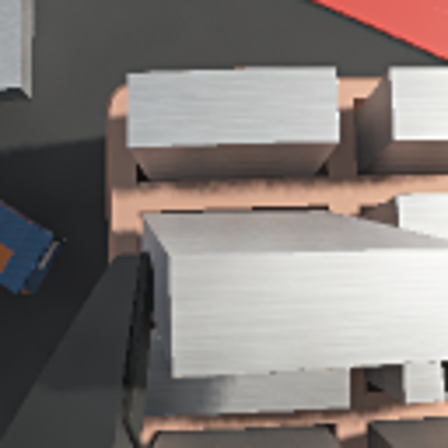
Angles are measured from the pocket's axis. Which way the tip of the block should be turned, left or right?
It should be turned to the right.
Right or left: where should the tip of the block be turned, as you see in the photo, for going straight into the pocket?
right
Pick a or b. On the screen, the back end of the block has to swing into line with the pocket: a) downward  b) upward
b
